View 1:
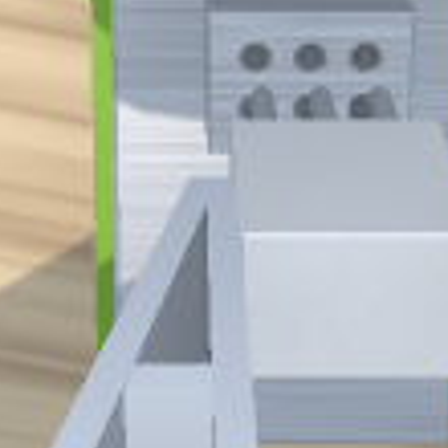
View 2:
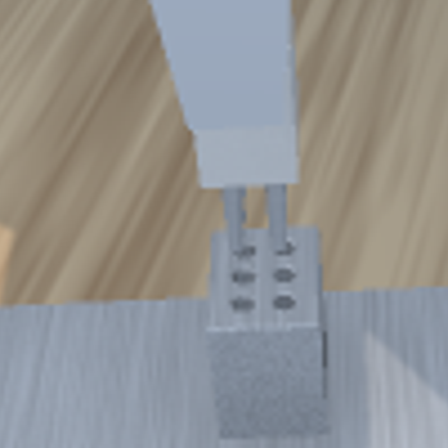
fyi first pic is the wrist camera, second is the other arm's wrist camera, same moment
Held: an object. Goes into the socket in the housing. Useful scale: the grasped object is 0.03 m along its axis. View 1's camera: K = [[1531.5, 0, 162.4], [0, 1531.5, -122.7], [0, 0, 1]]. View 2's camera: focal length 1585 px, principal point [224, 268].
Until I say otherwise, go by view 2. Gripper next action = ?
It's lined up and straight, so push it straight in.

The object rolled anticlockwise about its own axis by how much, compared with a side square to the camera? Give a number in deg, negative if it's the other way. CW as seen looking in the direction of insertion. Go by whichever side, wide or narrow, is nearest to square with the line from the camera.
-4
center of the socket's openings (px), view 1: [310, 84]
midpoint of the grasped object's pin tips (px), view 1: [320, 123]
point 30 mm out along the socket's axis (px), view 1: [341, 242]
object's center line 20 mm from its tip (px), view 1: [343, 234]
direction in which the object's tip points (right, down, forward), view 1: [0.01, -0.26, 0.97]
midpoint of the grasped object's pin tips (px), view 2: [258, 219]
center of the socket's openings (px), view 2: [264, 274]
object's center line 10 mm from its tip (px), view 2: [252, 154]
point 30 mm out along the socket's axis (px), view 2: [244, 77]
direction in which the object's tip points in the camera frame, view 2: [0.09, 0.75, 0.66]
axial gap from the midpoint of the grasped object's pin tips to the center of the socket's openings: 8.8 mm
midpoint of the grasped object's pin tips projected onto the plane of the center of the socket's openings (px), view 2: [263, 273]
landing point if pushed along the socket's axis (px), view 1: [312, 84]
